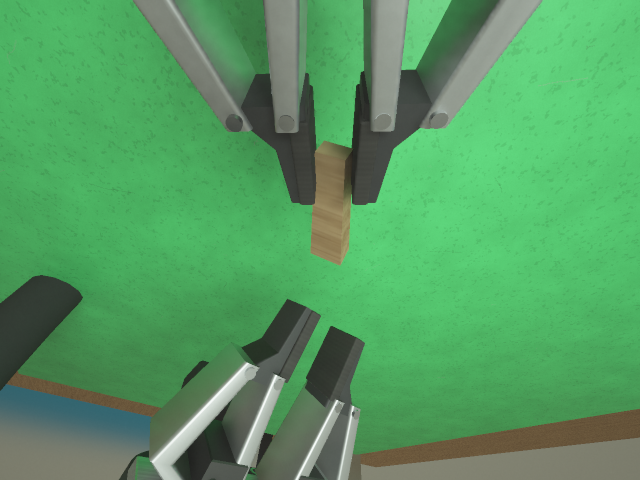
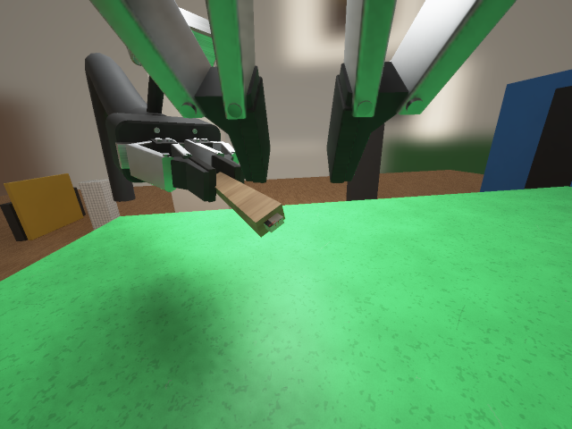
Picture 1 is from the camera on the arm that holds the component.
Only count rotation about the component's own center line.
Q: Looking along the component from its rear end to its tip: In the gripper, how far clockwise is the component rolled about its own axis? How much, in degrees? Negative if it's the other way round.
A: +24.5
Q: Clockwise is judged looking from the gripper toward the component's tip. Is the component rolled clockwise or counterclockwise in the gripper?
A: Clockwise
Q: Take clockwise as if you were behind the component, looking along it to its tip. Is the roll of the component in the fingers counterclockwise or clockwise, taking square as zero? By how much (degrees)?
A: Clockwise, 24.5 deg
